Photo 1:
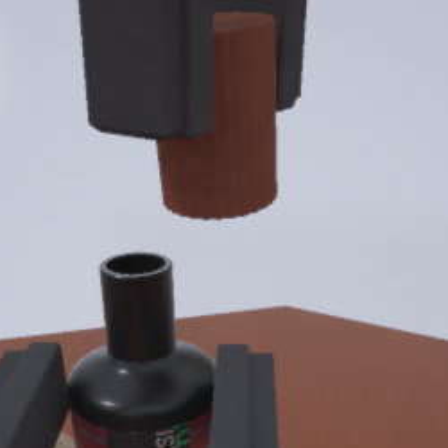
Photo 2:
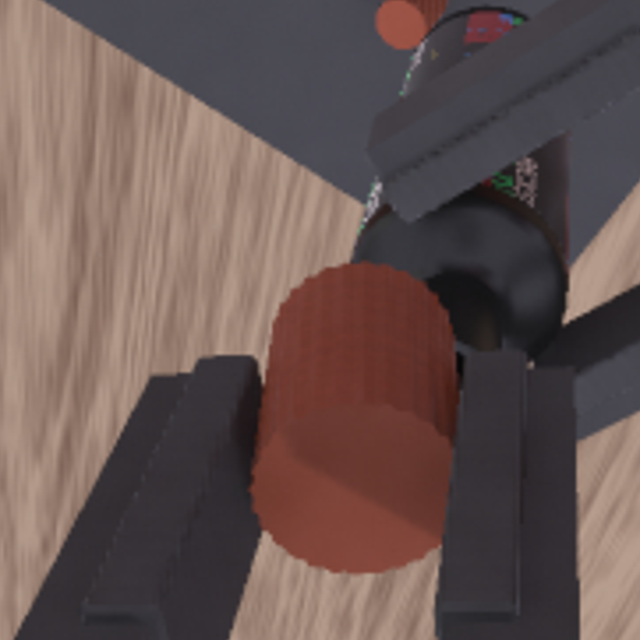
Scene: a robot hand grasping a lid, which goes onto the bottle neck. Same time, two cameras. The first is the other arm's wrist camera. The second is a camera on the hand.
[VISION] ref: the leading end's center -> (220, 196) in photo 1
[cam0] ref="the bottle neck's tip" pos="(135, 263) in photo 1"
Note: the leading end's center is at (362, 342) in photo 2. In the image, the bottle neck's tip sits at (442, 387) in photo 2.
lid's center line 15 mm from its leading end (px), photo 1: (213, 105)
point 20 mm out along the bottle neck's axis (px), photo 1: (127, 151)
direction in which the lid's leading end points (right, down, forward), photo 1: [0.07, 0.82, 0.57]
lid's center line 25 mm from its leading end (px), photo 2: (360, 480)
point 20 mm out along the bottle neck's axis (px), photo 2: (427, 488)
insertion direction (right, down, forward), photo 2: [0.05, -0.55, 0.83]
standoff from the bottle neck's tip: 13 mm
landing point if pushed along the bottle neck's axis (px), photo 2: (377, 286)
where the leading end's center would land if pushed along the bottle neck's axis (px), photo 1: (220, 266)

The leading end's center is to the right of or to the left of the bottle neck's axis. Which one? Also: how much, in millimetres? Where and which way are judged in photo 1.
right, 15 mm

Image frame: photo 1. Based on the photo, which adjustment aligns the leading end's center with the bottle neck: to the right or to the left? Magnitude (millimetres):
left, 15 mm

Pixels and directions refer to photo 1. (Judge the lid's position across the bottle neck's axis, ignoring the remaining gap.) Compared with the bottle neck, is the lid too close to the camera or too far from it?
Too close

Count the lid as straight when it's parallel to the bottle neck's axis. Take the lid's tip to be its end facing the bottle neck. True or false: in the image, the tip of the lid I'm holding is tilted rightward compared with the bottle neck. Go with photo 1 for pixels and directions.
True

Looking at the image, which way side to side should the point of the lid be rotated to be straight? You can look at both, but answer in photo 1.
Left

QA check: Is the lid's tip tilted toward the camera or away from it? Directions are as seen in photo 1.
The tip is tilted 6.3° away from the camera.

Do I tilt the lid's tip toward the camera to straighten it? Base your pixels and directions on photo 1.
Yes.

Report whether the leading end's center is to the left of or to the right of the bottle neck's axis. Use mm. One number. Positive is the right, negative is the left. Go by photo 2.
-10

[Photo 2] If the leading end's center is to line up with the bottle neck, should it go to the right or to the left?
right
